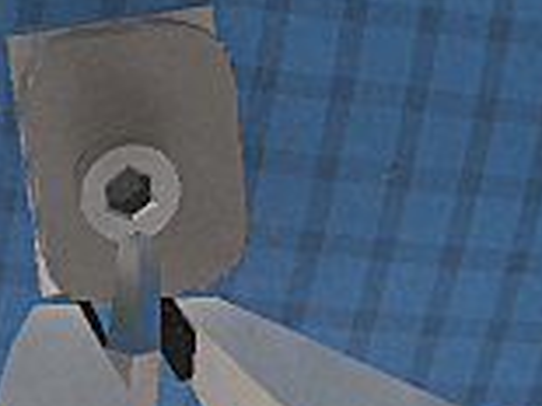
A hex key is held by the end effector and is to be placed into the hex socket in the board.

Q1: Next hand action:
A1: Tilt the hex key's tail end 13 degrees right and 3 degrees up in the image, pivoting on its tip. Roll it 8 degrees counterclockwise, as seen from its tail end. Shift the hex key 0.6 mm right and 6.6 mm up in the image. Then guide it straight in.

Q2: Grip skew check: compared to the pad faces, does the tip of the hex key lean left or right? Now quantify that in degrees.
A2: Right, 13 degrees

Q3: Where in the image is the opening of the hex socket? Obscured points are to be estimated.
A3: (131, 194)

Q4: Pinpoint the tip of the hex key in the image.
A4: (138, 250)

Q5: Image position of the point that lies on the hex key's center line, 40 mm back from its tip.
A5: (131, 369)

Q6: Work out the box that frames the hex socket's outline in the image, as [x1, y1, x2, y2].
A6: [109, 171, 152, 216]

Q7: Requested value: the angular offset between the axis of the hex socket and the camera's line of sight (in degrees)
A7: 20 degrees

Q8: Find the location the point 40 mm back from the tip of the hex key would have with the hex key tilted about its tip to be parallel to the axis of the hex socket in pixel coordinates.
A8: (209, 354)

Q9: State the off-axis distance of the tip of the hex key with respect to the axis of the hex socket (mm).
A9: 6.6 mm
